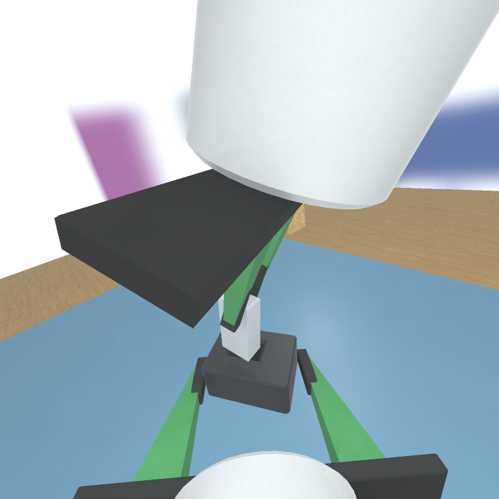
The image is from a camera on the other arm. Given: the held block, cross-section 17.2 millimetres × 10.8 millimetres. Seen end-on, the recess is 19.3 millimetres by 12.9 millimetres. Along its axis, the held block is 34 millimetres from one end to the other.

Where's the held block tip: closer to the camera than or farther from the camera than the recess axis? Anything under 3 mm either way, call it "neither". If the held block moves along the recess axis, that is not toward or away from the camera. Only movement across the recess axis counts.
closer

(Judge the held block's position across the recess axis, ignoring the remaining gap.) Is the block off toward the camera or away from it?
toward

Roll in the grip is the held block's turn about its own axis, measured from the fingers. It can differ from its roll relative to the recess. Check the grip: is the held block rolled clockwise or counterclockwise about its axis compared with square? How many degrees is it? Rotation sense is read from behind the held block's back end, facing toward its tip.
clockwise, 10.5°

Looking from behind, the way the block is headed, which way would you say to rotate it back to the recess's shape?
Counterclockwise.

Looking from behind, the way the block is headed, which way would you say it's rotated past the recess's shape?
Clockwise.

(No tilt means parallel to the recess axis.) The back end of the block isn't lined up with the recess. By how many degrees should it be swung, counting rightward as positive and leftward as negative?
-4.6°

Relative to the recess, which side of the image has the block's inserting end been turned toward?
Left

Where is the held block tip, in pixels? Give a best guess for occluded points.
(241, 347)

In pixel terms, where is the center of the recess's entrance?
(245, 347)

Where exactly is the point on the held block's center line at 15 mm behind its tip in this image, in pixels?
(240, 326)

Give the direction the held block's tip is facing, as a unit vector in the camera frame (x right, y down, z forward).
[0.02, 0.89, 0.45]

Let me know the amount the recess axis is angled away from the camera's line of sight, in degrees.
43.0°

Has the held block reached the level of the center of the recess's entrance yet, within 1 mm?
no

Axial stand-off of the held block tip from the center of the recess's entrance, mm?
11.0 mm

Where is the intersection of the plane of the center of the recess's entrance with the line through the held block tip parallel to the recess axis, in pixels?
(243, 362)

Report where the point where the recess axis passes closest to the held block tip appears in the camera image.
(243, 333)

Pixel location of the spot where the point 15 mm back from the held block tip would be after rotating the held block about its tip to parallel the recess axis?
(237, 326)
